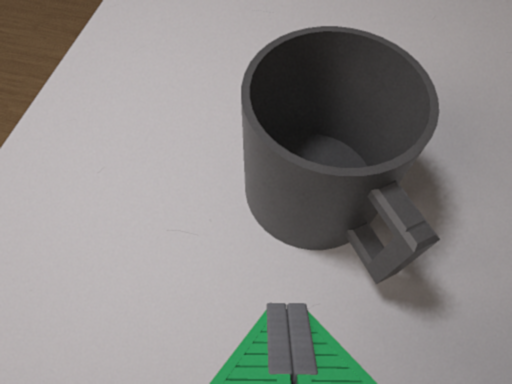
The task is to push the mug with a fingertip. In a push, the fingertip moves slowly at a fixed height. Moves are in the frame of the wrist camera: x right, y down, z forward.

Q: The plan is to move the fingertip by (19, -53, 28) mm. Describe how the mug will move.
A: It slides along with almost no turn.
